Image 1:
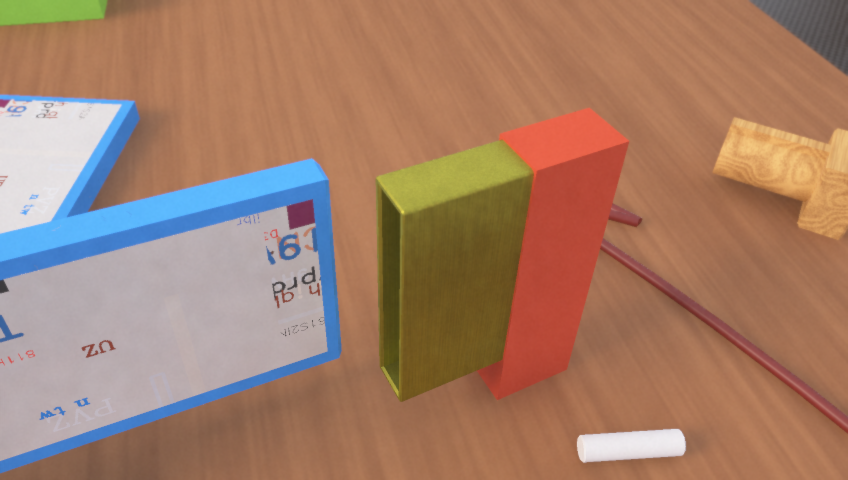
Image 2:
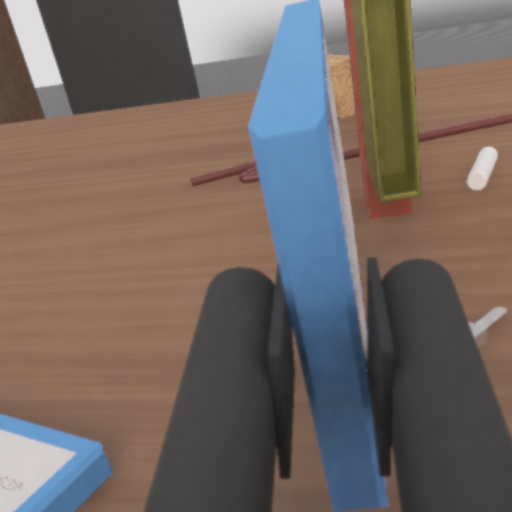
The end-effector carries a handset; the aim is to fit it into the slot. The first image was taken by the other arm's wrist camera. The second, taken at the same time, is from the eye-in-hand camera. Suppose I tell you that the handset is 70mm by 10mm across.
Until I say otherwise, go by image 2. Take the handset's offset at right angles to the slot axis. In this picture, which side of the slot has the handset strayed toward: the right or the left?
It has strayed toward the left.

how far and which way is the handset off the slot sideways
22 mm left

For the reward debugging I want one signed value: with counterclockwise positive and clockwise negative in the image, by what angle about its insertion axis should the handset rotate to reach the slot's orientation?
-1.8°

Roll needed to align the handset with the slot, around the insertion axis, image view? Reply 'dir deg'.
cw 1.8

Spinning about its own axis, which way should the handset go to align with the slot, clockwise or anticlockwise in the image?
It should go clockwise.

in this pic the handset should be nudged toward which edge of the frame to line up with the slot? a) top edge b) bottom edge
a

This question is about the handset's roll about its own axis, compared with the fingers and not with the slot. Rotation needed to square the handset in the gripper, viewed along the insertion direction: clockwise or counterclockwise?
Clockwise

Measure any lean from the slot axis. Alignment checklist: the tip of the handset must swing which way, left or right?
left
